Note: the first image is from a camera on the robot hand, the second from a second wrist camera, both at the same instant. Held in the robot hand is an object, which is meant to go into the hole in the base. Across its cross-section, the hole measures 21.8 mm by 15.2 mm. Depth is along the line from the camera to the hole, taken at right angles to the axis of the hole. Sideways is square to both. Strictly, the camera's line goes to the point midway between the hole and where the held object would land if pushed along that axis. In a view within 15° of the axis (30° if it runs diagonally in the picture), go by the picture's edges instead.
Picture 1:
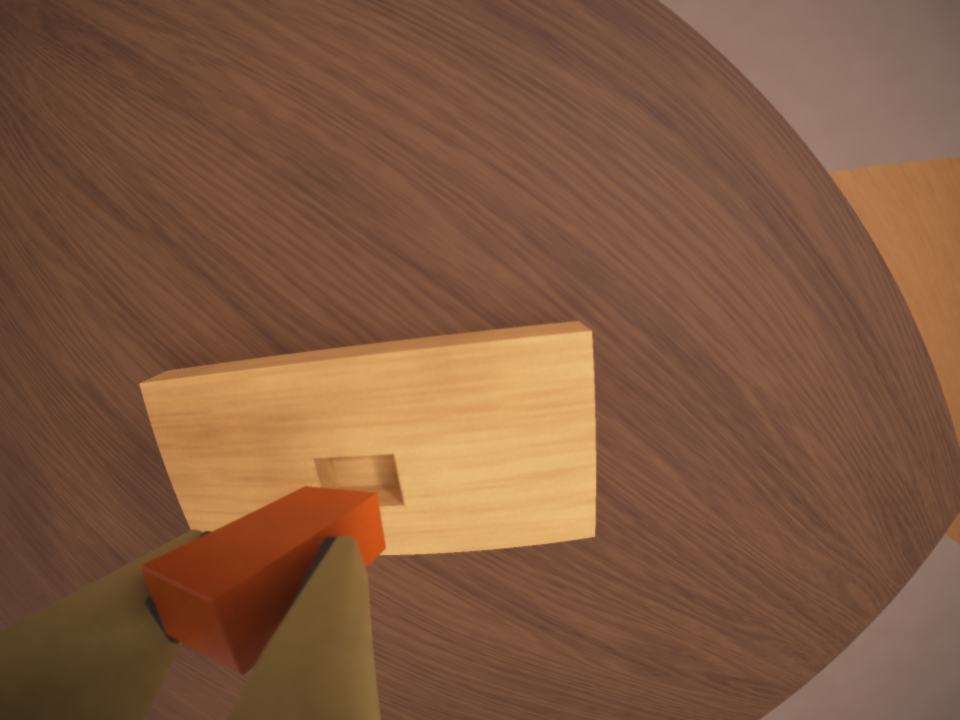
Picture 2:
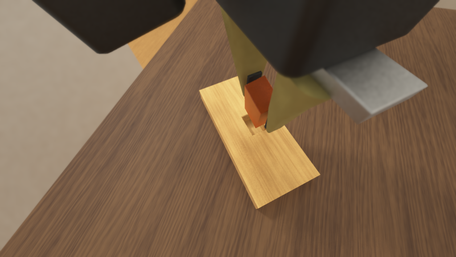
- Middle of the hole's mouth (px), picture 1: [357, 483]
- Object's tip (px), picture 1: [344, 516]
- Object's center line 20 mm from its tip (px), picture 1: [291, 552]
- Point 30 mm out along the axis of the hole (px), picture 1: [321, 557]
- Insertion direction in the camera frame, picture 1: [0.00, -0.25, 0.97]
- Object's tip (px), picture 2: [257, 114]
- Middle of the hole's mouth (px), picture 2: [254, 122]
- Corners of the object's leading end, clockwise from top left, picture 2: [244, 108], [258, 101], [269, 121], [255, 128]
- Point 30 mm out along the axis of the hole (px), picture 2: [258, 103]
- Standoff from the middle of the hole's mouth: 13.4 mm
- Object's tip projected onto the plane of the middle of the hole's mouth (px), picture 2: [255, 122]
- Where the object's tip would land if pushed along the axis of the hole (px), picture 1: [358, 487]

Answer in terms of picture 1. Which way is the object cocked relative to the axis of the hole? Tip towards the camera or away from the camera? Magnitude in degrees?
1 deg away

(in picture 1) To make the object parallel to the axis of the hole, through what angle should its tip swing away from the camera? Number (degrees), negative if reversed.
-1

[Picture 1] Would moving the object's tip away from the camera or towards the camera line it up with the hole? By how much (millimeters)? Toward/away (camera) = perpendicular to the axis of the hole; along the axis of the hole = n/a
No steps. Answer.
0.9 mm towards

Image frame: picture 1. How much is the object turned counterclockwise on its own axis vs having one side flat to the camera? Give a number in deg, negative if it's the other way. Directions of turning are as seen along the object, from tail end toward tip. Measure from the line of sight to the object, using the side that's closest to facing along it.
-33

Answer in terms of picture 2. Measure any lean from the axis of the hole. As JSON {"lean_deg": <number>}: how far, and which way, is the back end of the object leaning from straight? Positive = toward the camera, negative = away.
{"lean_deg": 19}

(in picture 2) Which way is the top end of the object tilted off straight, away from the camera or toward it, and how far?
Toward the camera, 19 degrees
